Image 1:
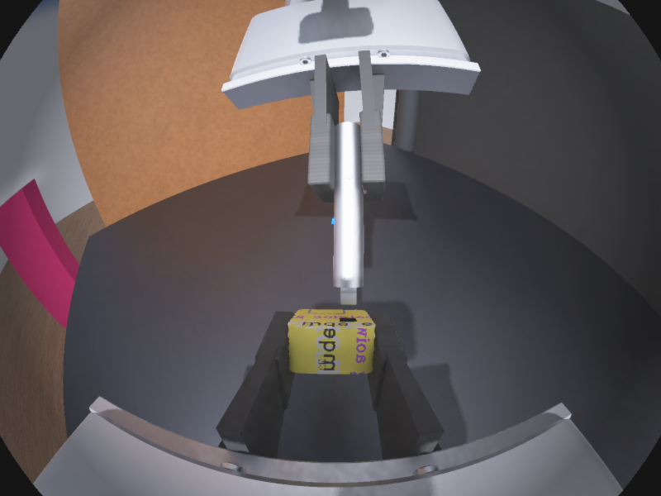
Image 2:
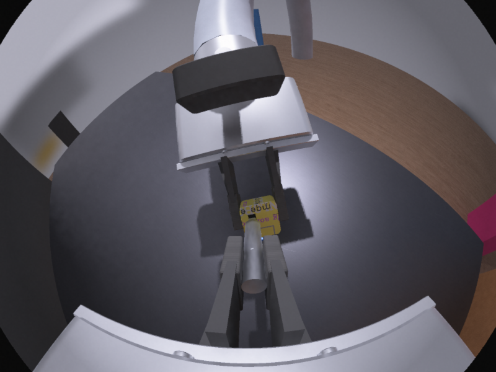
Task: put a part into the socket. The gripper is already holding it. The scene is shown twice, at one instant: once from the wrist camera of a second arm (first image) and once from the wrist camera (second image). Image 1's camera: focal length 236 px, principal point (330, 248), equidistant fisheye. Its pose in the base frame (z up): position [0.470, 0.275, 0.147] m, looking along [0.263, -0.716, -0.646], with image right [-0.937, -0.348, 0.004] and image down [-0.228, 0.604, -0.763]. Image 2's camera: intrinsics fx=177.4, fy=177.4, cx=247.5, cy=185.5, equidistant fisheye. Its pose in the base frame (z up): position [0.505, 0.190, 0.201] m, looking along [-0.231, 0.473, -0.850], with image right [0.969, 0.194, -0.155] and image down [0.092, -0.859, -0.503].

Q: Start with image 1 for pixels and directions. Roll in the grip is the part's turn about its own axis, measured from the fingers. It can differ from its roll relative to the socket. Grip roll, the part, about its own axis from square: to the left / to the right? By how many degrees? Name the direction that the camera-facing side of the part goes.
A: Unclear from this view: somewhere between 6° right and 37° right. A closer look or another angle would help.
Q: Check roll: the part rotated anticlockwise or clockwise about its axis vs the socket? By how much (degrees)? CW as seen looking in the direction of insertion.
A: Hard to tell from this view: somewhere between 4° clockwise and 27° anticlockwise. A closer look or another angle would help.
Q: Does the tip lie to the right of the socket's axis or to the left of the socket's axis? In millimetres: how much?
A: Left, 0.1 mm
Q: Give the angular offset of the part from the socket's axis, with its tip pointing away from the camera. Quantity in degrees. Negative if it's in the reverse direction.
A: 0
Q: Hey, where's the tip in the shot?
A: (348, 303)
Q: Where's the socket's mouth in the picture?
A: (347, 319)
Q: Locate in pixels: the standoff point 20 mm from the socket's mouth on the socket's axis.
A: (348, 261)
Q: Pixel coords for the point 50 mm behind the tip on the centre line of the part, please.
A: (348, 162)
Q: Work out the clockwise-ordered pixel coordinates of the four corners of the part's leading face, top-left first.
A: (340, 302), (354, 302), (356, 304), (340, 304)
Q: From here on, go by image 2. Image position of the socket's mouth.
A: (252, 217)
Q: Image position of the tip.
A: (252, 221)
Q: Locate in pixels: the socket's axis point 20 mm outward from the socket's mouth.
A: (252, 229)
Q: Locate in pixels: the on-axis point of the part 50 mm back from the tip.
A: (253, 264)
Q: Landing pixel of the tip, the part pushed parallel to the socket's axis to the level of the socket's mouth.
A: (252, 218)
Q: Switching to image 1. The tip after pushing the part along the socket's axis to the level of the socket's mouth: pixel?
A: (347, 319)
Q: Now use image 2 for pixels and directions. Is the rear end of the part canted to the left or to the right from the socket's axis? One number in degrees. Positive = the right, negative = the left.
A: 0
